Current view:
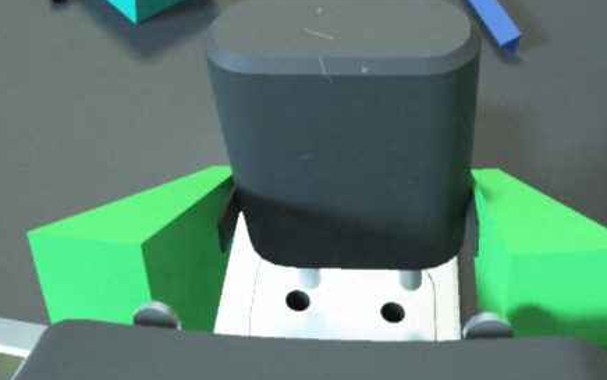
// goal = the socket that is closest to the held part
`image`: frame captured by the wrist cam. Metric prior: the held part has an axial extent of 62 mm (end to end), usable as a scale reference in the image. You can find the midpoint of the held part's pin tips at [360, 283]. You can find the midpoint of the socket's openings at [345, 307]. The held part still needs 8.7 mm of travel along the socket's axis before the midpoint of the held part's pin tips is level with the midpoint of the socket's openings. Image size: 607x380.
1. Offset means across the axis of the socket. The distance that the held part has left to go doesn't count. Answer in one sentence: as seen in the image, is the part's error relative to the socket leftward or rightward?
Its error is rightward.
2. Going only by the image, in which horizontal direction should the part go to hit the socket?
Leftward
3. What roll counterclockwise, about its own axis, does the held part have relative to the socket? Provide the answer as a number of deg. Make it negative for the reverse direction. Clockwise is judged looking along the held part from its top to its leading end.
0
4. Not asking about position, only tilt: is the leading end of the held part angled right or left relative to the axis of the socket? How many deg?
12° right
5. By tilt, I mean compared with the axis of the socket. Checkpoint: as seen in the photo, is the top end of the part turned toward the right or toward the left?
left
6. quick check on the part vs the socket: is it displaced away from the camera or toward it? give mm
away from the camera, 1 mm
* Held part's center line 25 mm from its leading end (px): [353, 201]
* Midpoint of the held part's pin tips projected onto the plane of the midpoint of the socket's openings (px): [353, 304]
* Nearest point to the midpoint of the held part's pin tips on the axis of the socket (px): [351, 285]
